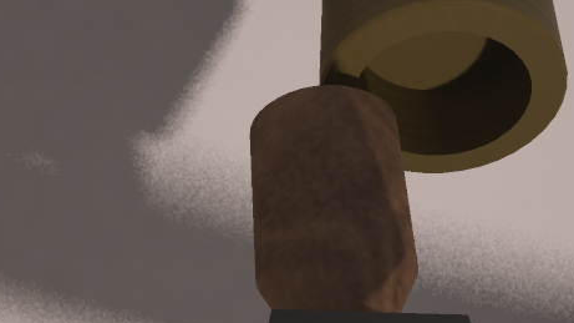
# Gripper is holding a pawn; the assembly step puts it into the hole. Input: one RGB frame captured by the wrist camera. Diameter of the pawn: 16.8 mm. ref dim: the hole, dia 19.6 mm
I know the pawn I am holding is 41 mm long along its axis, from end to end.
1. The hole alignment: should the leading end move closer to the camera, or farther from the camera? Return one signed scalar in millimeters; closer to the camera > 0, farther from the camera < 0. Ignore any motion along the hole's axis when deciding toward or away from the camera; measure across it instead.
+3
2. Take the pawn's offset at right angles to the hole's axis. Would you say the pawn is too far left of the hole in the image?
Yes
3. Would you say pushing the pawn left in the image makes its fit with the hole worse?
Yes
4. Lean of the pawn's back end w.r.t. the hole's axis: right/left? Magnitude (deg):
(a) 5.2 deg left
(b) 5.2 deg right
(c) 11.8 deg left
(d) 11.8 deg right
b
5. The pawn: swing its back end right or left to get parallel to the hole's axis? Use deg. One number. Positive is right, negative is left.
-5.2
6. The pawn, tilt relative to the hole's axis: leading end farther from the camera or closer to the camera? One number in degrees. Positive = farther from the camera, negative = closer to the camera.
-6.3
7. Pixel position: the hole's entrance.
(441, 98)
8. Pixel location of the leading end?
(323, 128)
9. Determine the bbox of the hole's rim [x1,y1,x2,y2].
[353, 31, 531, 155]
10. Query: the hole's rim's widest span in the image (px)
179
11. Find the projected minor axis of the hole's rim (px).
122
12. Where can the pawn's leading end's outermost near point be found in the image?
(318, 85)
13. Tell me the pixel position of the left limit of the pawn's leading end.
(254, 136)
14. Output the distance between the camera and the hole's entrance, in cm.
9.5 cm
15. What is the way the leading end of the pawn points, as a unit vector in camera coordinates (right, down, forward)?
[-0.08, -0.86, 0.50]
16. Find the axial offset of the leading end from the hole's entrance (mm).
1
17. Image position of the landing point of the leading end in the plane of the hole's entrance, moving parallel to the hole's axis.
(323, 120)
